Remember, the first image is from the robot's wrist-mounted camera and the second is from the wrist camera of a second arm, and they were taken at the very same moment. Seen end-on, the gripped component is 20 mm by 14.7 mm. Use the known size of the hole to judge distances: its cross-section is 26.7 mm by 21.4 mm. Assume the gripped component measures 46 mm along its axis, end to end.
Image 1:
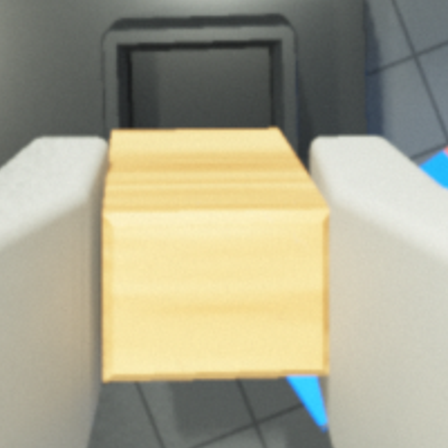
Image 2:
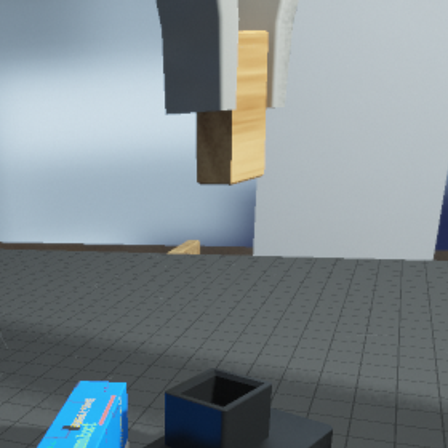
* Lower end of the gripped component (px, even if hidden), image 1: (195, 189)
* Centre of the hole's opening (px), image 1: (201, 109)
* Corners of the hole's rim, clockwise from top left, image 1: (126, 53), (272, 48), (275, 165), (129, 170)
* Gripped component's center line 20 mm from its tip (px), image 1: (203, 227)
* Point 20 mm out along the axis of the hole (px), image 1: (200, 127)
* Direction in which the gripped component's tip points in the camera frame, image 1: [-0.08, -0.01, 1.00]
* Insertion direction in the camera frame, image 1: [-0.02, -0.02, 1.00]
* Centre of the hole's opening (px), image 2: (218, 387)
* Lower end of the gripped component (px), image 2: (230, 180)
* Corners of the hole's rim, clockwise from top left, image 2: (177, 390), (215, 371), (258, 383), (222, 404)
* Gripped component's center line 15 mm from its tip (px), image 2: (230, 136)
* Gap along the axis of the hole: 0.0816 m
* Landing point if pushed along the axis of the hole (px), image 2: (223, 388)
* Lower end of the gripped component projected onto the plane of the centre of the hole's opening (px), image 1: (200, 96)
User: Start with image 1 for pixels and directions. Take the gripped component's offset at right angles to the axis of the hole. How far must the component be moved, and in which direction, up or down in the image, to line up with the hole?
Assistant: 2.4 mm down
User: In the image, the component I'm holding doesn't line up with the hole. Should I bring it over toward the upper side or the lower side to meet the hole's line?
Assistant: lower
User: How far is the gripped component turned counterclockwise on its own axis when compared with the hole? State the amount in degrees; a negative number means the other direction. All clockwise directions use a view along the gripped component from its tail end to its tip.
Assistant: -2
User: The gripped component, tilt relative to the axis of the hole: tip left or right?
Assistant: Left
